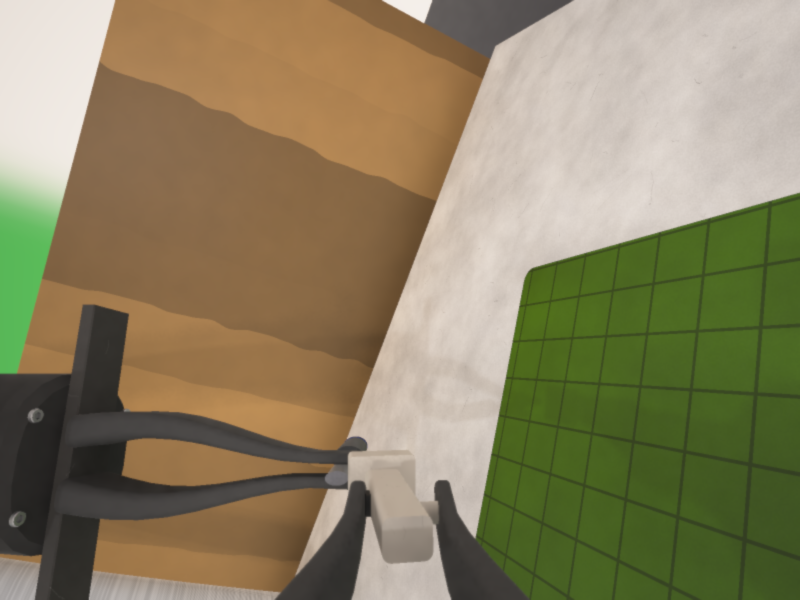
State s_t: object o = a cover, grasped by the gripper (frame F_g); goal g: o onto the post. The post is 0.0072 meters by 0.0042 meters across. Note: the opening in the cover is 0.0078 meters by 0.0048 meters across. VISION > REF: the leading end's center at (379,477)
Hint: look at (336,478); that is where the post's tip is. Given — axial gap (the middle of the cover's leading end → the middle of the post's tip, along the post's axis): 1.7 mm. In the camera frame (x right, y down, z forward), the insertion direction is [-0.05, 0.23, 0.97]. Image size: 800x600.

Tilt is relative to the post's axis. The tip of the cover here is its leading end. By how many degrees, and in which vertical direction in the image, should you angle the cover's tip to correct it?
5° down

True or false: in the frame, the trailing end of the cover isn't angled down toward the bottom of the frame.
False

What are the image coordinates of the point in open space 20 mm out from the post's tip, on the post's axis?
(330,488)

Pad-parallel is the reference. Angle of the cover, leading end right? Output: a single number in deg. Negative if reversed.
-9

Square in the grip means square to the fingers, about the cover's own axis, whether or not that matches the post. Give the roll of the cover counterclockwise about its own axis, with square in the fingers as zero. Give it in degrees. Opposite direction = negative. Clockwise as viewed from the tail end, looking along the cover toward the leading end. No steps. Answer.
0

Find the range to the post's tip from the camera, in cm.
15.6 cm

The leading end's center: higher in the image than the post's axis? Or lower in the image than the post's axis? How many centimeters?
0.0 cm

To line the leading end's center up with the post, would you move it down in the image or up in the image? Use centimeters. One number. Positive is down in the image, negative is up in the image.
0.0

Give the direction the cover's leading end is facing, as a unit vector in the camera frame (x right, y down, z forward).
[-0.15, 0.13, 0.98]

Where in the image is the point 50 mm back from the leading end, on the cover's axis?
(406,536)

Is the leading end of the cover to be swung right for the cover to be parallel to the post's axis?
Yes

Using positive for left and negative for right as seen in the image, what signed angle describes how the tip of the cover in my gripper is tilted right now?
6°

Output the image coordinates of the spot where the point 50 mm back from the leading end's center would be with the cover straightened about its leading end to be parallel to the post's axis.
(380,512)

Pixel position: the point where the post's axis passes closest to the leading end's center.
(336,479)

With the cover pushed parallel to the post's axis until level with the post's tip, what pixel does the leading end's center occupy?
(379,477)
